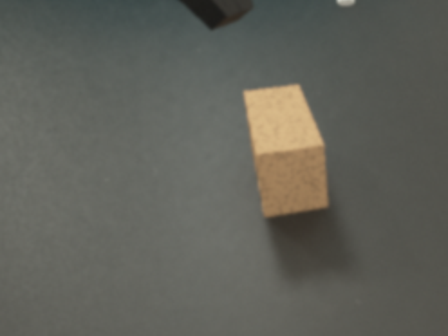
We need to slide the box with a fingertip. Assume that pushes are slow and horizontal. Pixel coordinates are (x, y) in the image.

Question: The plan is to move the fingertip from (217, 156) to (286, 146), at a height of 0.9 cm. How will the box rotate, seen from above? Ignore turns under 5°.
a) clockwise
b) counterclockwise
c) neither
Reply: a
